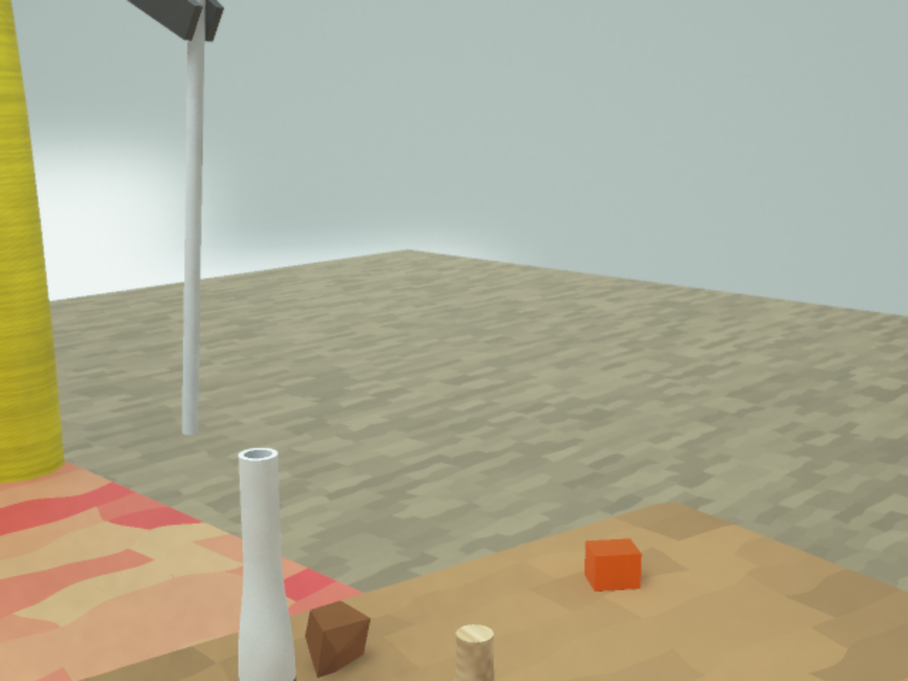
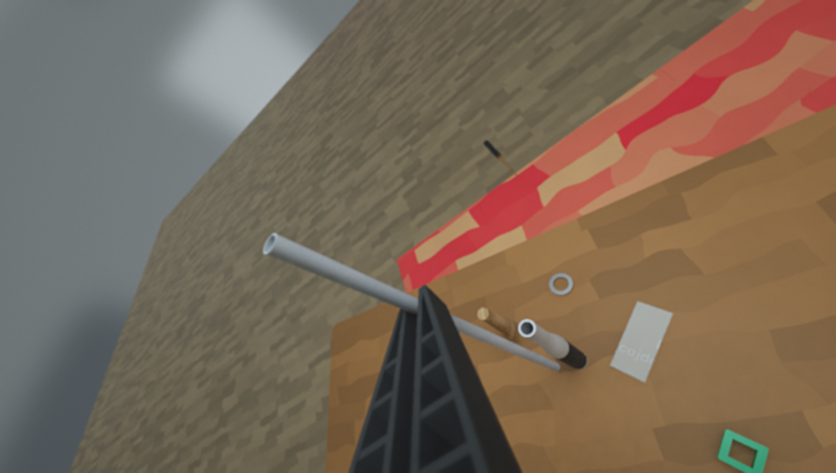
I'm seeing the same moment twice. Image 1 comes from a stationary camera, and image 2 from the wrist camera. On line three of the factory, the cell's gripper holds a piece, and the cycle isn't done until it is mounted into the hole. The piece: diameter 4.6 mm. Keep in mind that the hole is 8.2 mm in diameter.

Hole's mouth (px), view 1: (258, 454)
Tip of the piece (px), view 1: (189, 432)
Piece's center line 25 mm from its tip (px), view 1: (191, 350)
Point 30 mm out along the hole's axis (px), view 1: (253, 350)
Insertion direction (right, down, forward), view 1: [0.00, 0.98, 0.22]
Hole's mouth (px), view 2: (527, 328)
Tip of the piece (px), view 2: (555, 366)
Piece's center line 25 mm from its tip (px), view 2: (538, 359)
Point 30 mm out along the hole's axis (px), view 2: (508, 316)
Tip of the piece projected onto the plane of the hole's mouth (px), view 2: (556, 367)
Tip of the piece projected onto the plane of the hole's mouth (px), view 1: (190, 437)

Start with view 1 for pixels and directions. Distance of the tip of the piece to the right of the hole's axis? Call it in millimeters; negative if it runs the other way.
-19

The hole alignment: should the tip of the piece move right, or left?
Right

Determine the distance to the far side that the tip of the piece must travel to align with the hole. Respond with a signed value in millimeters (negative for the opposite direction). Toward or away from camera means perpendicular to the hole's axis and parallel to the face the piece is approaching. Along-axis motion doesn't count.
-20

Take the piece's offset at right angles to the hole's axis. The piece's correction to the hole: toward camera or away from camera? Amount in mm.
Toward camera, 20 mm.

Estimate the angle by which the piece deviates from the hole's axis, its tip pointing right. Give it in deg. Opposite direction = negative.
-4

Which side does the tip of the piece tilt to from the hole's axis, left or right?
Left

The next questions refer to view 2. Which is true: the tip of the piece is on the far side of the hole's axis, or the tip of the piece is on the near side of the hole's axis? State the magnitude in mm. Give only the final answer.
Near side, 25 mm

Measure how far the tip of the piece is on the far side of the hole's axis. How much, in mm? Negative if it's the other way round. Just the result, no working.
-25
